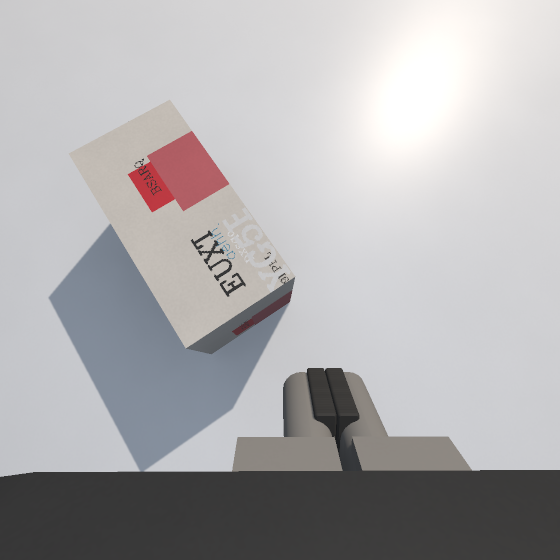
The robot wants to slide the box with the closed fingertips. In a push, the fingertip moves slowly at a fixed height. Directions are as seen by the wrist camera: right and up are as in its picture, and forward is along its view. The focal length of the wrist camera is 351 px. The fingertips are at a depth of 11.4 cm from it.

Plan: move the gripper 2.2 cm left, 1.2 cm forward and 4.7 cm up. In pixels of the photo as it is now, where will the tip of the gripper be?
[257, 252]

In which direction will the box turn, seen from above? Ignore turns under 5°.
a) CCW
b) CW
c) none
a

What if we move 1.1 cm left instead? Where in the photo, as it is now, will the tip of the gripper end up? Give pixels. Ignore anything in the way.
[288, 395]

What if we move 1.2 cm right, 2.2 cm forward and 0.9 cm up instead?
[348, 354]
